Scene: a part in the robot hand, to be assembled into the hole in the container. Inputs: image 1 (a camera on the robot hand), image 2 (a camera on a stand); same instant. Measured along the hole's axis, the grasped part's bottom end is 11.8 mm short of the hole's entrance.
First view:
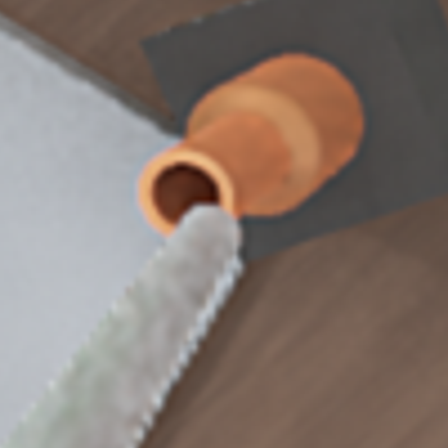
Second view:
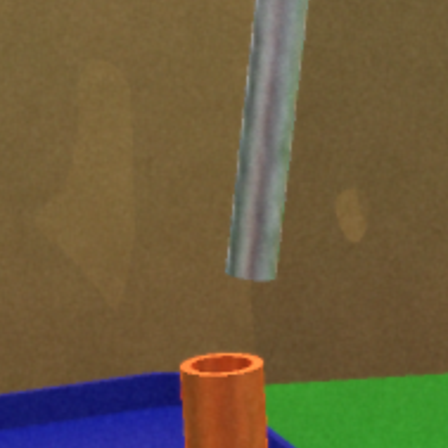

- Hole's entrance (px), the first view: [186, 196]
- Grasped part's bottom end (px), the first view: [210, 234]
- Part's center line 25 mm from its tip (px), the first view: [191, 263]
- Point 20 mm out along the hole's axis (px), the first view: [140, 228]
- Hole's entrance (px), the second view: [221, 364]
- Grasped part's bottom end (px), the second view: [250, 274]
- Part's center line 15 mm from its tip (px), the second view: [264, 150]
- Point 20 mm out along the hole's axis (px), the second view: [212, 203]
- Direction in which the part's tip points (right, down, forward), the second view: [-0.10, 0.96, 0.26]
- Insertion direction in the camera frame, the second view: [0.06, 0.96, 0.27]
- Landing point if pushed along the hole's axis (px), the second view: [255, 369]
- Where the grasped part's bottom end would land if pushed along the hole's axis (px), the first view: [234, 215]

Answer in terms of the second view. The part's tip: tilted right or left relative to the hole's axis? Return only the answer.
Left

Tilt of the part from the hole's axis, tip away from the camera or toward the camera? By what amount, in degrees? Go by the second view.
1 deg toward

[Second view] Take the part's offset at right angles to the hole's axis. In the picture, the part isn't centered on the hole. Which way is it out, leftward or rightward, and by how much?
Rightward, 4.1 mm

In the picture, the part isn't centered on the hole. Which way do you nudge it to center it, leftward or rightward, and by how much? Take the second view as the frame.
Leftward, 4.1 mm

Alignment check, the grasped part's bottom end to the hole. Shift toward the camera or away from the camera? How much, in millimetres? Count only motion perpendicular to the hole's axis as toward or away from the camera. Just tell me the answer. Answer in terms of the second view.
3.5 mm away

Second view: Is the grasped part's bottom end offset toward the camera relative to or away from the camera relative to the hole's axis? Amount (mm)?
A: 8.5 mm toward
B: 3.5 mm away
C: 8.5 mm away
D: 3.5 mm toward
D

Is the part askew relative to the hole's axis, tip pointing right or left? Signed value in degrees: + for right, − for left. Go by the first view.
-9

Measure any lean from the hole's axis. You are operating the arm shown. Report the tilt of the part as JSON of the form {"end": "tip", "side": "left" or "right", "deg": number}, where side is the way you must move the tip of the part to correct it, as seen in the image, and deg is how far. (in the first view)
{"end": "tip", "side": "right", "deg": 9}

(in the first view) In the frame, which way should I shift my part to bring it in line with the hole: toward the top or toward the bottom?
top

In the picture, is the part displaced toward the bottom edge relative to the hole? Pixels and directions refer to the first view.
Yes
